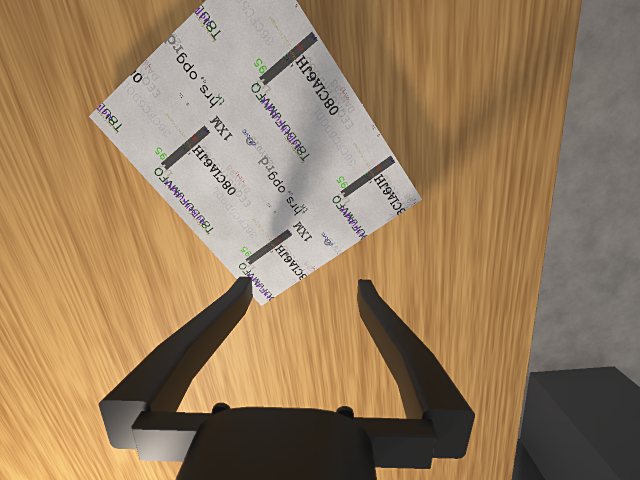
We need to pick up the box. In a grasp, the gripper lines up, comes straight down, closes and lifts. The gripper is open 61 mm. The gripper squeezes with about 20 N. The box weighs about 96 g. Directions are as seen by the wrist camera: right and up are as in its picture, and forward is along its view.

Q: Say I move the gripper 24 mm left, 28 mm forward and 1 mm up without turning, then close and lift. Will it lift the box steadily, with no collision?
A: No.
